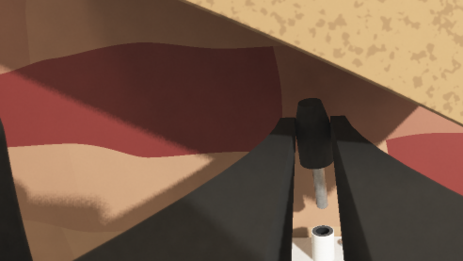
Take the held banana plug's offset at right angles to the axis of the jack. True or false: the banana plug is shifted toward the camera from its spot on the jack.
False

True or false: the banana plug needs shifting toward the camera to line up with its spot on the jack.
True

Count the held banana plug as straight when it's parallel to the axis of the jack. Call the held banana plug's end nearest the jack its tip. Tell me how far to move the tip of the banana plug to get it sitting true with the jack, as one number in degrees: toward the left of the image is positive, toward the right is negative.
4.6°

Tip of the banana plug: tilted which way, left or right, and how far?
4.6° to the right

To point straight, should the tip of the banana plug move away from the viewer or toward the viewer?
toward

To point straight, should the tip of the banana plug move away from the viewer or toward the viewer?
toward

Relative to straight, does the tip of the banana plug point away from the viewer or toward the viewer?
away
